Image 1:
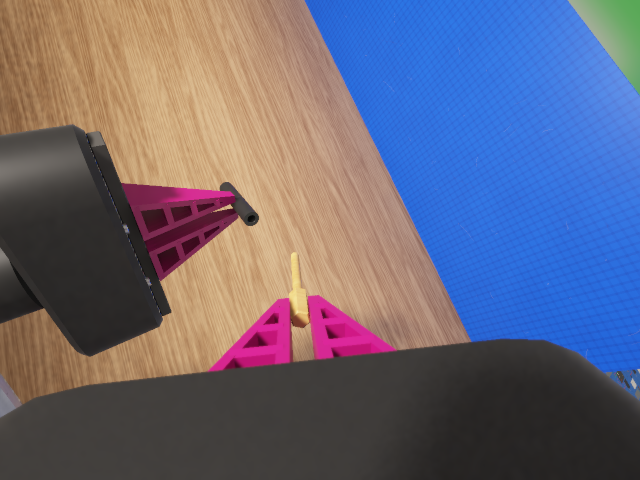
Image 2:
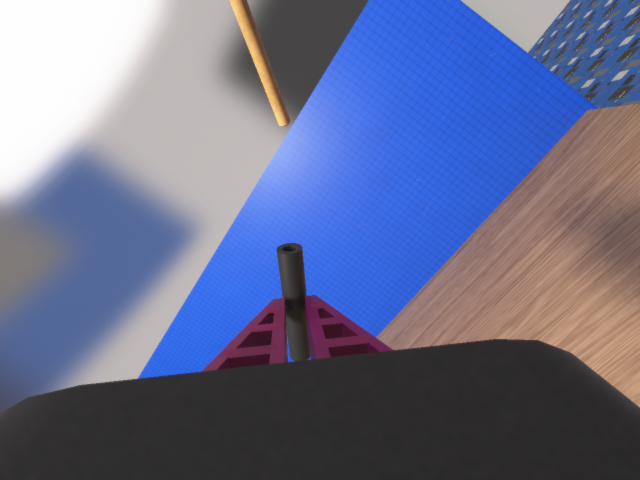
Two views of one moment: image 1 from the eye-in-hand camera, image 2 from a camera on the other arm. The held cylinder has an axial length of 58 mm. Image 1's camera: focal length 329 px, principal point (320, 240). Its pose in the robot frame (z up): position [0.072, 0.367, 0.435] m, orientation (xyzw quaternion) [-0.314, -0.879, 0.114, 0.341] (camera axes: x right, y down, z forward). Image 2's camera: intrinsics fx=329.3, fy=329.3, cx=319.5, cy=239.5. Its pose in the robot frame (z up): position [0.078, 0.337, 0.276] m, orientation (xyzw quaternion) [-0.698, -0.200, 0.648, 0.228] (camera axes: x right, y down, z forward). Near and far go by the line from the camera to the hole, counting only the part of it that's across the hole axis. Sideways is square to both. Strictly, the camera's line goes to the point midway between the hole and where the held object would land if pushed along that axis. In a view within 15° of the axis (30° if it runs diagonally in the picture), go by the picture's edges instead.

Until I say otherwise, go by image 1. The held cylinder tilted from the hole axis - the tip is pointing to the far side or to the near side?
far side
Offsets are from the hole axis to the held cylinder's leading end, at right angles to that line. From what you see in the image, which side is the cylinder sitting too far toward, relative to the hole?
The right
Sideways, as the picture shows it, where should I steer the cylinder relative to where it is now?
Further left
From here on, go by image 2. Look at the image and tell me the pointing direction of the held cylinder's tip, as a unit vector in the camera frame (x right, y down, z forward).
[0.26, 0.62, 0.74]
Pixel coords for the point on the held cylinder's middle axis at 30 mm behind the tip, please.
(246, 21)
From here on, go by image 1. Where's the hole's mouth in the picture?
(251, 219)
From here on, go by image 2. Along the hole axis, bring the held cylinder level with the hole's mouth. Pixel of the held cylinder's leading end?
(296, 239)
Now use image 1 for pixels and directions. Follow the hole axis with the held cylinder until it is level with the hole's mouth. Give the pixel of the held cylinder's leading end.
(263, 219)
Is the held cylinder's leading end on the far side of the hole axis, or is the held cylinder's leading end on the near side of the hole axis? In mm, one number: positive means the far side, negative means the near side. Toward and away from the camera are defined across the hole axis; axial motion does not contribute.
+6
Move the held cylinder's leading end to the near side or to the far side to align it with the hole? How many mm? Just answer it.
near side, 6 mm
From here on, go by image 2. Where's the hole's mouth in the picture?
(289, 248)
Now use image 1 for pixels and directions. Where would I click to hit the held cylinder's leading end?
(294, 255)
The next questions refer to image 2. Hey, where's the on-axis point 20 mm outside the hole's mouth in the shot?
(283, 194)
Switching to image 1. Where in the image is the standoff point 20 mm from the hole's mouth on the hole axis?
(264, 235)
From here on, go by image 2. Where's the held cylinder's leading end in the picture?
(285, 124)
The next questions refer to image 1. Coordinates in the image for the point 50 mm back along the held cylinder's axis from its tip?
(299, 307)
